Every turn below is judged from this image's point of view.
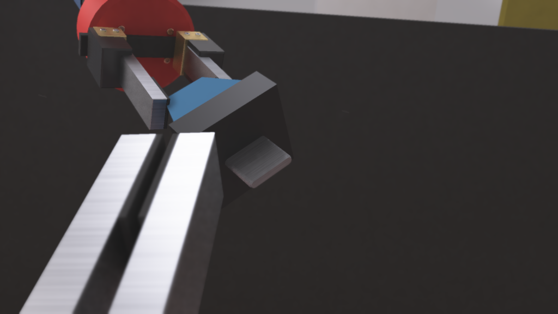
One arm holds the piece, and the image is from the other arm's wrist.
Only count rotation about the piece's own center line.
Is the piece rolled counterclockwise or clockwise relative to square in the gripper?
counterclockwise
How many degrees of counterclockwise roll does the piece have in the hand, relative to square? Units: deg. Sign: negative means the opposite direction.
28
